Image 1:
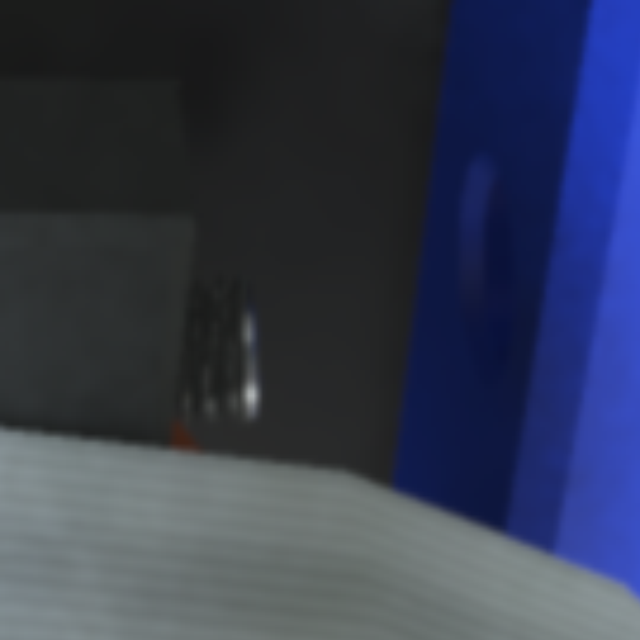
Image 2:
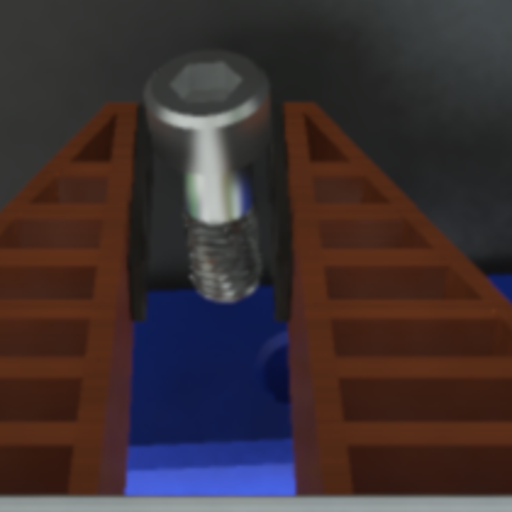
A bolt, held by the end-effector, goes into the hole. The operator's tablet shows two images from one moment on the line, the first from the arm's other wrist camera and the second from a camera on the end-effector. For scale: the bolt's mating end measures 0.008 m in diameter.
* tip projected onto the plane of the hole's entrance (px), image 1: x=447, y=340
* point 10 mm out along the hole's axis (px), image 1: x=280, y=278
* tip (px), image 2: x=227, y=277
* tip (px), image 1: x=250, y=348
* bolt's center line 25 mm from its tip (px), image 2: x=207, y=102
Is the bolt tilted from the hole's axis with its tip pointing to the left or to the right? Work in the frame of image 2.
right
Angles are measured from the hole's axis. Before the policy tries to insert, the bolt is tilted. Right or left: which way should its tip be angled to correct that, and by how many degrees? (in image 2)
Left, 3 degrees
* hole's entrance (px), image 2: x=305, y=367
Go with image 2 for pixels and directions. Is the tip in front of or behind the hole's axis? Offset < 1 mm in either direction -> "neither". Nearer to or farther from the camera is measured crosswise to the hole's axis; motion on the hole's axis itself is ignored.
behind
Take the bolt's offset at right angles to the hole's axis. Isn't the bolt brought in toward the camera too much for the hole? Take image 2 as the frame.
No
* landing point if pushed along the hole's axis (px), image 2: x=230, y=337
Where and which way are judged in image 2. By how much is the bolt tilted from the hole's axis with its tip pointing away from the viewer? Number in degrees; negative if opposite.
-2
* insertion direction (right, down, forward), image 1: [1.00, -0.04, 0.00]
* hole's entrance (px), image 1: x=485, y=270
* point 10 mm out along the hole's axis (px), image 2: x=306, y=310
